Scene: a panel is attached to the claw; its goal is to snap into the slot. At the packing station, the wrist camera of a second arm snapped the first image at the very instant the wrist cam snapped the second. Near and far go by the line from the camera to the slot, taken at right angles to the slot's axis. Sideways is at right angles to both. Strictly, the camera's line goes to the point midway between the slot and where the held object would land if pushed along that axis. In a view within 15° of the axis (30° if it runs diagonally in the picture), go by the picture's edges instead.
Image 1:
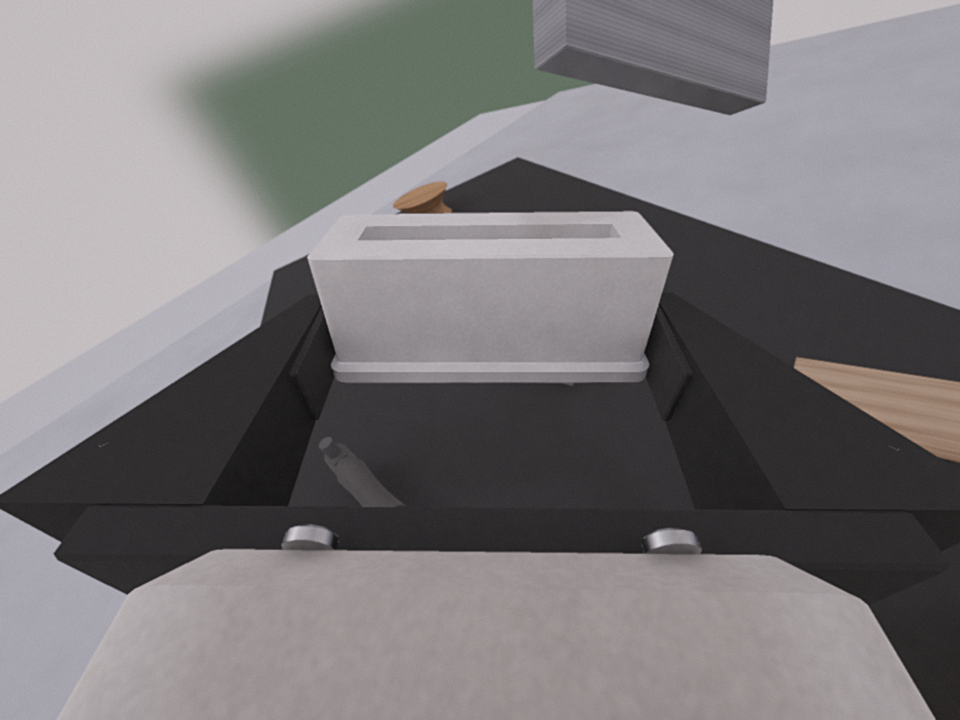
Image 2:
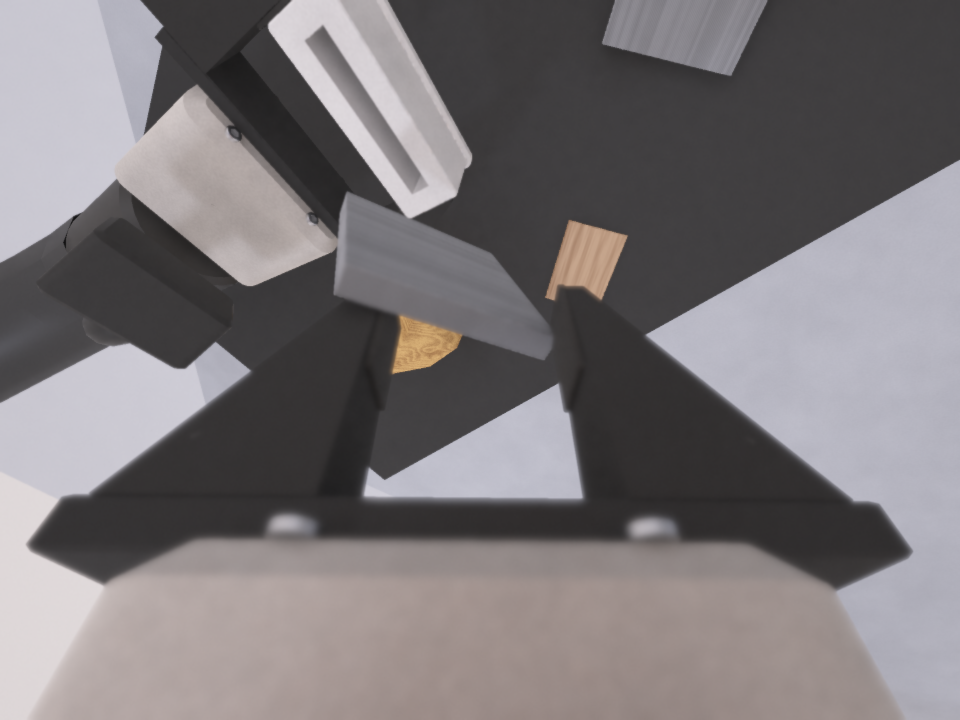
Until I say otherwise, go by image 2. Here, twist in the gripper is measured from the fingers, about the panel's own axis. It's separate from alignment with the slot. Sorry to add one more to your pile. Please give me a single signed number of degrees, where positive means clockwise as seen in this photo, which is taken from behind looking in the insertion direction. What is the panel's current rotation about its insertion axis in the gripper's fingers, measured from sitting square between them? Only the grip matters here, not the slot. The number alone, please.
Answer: 26
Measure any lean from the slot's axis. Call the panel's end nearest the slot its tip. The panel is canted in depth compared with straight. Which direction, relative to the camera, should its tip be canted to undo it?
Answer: Toward the camera
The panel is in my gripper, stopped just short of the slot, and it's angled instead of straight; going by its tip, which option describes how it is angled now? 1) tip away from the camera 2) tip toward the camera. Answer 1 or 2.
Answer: 1
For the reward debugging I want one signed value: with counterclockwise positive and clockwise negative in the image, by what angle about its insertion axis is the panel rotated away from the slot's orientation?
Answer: 32°
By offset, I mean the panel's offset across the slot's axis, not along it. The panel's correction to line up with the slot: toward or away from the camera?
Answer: Toward
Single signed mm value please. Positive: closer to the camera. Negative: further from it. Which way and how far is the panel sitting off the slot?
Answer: -9.8
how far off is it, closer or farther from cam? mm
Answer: farther, 9.8 mm
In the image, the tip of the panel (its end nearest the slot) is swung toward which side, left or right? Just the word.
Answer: left
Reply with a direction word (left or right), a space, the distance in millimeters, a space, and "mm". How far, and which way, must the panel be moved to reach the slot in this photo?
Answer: left 24.6 mm
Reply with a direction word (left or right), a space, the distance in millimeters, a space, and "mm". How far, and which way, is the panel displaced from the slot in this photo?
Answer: right 24.6 mm
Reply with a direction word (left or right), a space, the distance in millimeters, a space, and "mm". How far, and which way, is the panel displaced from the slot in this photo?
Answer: right 24.6 mm
